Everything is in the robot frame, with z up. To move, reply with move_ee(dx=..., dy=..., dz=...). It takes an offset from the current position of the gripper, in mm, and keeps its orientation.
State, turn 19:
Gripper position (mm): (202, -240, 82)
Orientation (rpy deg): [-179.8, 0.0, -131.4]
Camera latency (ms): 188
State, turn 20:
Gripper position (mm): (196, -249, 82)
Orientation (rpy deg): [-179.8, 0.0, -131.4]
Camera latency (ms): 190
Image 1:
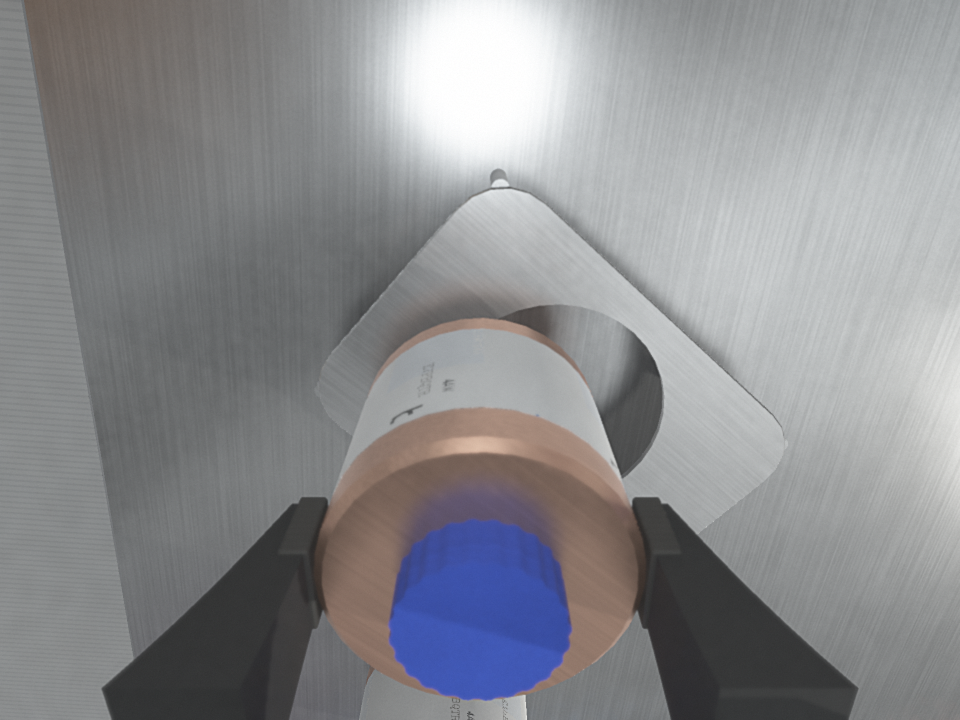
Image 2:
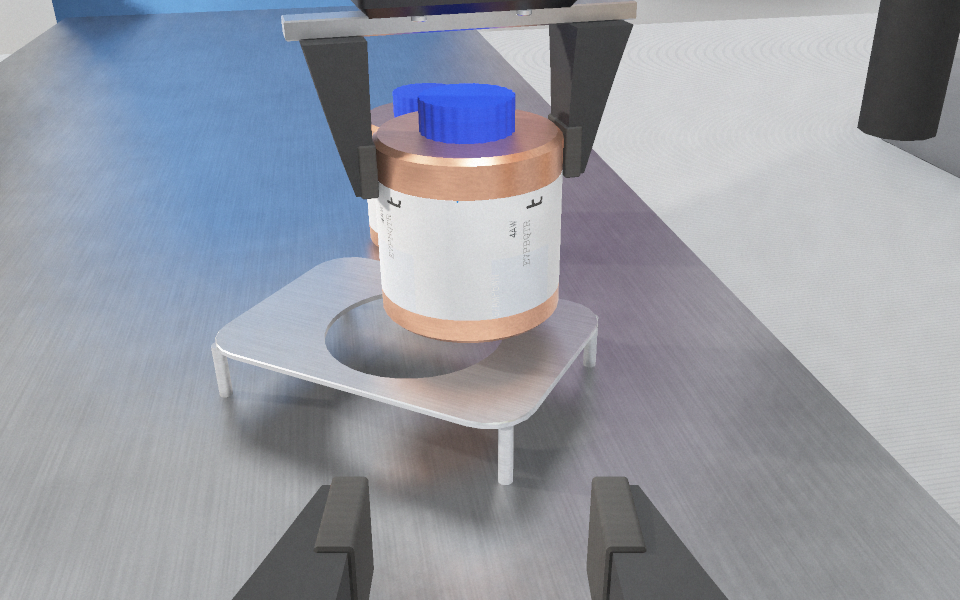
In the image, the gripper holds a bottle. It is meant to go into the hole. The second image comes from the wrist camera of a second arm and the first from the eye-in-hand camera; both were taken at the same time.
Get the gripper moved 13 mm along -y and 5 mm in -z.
move_ee(dx=0, dy=-13, dz=-5)
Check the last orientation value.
[-179.8, 0.0, -131.4]
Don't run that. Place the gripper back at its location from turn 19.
move_ee(dx=6, dy=9, dz=0)
